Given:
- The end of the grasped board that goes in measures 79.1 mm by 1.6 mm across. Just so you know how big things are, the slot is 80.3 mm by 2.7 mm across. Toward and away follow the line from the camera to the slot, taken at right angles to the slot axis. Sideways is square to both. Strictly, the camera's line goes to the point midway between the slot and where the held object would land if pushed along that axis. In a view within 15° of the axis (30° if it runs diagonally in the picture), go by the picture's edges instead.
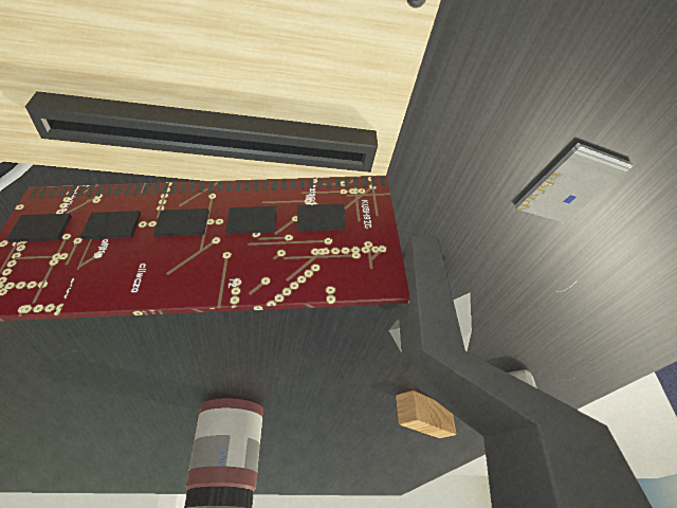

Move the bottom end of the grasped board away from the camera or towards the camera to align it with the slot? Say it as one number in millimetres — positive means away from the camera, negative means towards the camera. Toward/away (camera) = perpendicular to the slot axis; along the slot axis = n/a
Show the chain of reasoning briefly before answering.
Leading end at (211, 183), slot at (212, 143)
Gap along the axis ≈ 19.9 mm
Pushed straight in, it lands at (224, 128)
Its miss has a component of 17.6 px towards the camera
Scale that way ≈ 3.06 px/mm
Offset = 17.6 / 3.06 = 5.8 mm
So: 5.8

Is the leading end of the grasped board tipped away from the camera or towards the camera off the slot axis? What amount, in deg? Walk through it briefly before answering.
Leading end at (211, 183)
30 mm back along its center line: (186, 294)
If it were straight, that would be at (182, 298)
The difference has a component of 4.5 px towards the camera
At about 2.81 px/mm, that's 4.5 / 2.81 = 1.6 mm
Its back end leans asin(1.6 / 30) = 3° that way, so its leading end points away from the camera
So: 3° away

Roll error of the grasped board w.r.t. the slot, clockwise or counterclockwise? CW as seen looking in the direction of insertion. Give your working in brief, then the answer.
Across its leading end, its midline runs from (39, 189) to (378, 177)
Matched to the slot, that would run from (26, 169) to (375, 195)
So it's rolled about 8° counterclockwise
So: Counterclockwise

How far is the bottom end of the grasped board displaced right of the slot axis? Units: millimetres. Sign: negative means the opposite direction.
2.1

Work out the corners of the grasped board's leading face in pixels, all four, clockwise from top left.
(37, 186), (379, 174), (378, 180), (41, 191)

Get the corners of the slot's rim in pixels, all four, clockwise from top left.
(47, 121), (360, 155), (358, 162), (52, 130)

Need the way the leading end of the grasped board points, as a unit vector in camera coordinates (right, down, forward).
[-0.05, -0.77, 0.64]

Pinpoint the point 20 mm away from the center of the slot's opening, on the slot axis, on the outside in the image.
(197, 197)

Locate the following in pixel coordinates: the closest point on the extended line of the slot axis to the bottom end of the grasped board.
(197, 197)
